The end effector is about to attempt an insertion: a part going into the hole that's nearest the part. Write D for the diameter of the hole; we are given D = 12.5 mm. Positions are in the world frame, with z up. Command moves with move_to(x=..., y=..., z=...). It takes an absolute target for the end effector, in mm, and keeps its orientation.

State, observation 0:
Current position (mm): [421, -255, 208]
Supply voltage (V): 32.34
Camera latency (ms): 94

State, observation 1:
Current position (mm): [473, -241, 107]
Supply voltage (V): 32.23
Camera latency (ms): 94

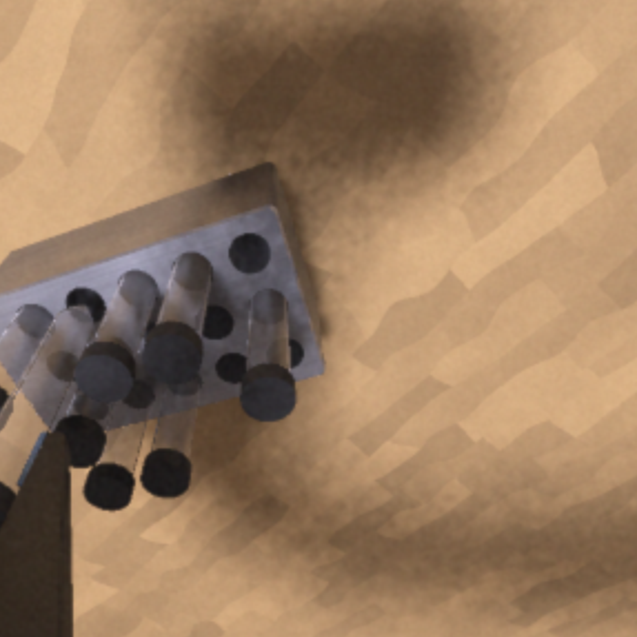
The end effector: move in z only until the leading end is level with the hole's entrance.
move_to(x=473, y=-241, z=105)
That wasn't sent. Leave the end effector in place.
move_to(x=473, y=-241, z=107)
